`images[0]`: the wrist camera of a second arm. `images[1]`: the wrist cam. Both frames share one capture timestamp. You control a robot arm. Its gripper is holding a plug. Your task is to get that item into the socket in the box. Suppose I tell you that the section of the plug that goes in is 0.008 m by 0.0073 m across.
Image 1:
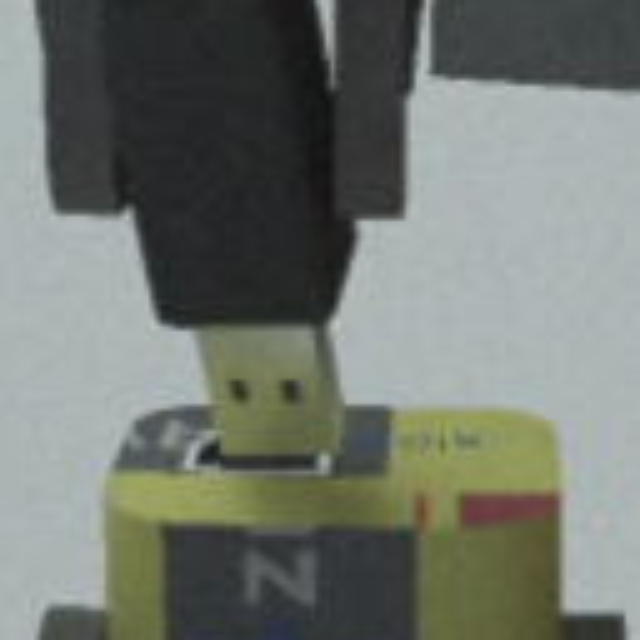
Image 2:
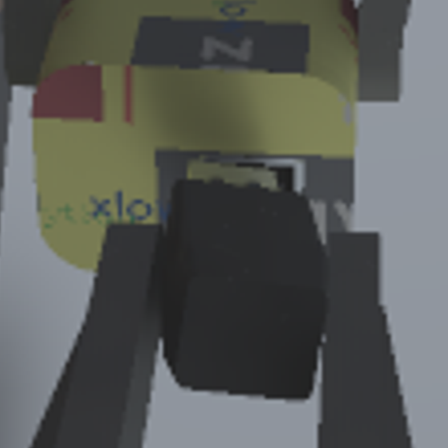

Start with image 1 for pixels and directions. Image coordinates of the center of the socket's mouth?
(259, 451)
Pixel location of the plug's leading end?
(289, 424)
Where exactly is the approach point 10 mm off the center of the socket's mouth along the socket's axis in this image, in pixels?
(257, 315)
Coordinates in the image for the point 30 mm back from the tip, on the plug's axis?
(213, 48)
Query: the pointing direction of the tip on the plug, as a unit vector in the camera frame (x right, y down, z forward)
[0.12, 0.93, 0.35]
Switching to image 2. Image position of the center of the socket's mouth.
(250, 195)
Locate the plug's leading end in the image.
(226, 200)
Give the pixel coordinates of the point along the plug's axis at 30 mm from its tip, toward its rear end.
(246, 312)
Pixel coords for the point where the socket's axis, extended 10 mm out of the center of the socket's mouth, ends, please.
(243, 259)
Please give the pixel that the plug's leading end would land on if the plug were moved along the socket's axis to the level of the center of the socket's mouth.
(227, 185)
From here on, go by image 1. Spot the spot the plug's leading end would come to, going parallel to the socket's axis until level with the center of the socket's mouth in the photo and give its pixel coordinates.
(289, 457)
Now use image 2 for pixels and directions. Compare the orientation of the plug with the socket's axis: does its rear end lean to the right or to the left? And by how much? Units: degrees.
right, 5°
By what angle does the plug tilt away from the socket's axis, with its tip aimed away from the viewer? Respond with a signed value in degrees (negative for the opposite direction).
20
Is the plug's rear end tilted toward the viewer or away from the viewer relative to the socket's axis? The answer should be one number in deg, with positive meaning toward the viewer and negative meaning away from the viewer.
20
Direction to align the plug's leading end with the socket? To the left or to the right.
right
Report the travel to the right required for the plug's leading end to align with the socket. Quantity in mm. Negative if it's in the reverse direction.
2
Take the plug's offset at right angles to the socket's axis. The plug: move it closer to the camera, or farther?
Farther
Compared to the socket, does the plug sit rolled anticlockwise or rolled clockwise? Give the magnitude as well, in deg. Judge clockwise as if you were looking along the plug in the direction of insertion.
clockwise, 8°
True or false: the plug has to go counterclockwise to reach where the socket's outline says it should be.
True.
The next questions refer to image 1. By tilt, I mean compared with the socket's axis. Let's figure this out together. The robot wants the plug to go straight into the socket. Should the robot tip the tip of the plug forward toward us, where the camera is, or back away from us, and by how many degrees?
Forward toward us, 18 degrees.
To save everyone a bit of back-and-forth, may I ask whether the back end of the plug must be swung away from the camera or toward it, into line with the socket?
Away
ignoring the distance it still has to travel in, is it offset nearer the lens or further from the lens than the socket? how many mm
nearer the lens, 1 mm
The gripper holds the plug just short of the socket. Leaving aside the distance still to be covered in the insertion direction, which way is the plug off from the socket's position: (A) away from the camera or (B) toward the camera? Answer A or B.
B
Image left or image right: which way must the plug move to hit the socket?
Image left
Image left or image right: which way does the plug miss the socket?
Image right
